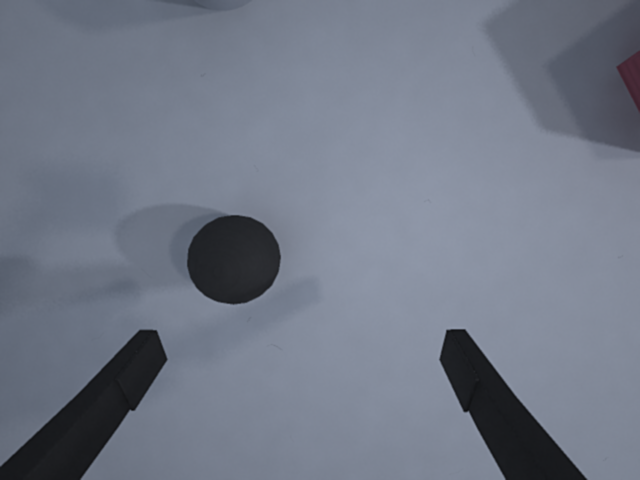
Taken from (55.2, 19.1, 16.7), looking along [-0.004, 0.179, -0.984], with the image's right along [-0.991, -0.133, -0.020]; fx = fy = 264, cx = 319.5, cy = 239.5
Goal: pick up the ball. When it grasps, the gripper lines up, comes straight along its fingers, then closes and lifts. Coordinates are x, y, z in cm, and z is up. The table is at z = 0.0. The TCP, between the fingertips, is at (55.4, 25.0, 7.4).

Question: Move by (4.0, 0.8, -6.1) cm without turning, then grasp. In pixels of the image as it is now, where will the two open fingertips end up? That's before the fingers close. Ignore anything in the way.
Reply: (157, 292) and (331, 291)

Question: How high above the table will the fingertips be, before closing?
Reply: 1.3 cm

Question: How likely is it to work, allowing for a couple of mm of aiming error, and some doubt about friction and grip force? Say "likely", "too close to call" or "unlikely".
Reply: unlikely

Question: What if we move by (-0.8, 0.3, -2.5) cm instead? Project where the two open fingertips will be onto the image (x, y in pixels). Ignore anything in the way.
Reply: (210, 323) and (435, 322)

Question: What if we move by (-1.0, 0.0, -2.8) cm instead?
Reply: (217, 315) and (437, 314)

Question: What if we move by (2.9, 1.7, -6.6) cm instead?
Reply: (178, 305) and (346, 304)

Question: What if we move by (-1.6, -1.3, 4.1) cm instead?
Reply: (127, 404) and (610, 406)

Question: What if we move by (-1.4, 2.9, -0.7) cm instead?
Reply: (201, 401) and (452, 402)

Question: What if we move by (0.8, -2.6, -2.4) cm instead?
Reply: (178, 261) and (414, 259)

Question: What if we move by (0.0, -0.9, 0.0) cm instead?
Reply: (163, 324) and (447, 323)
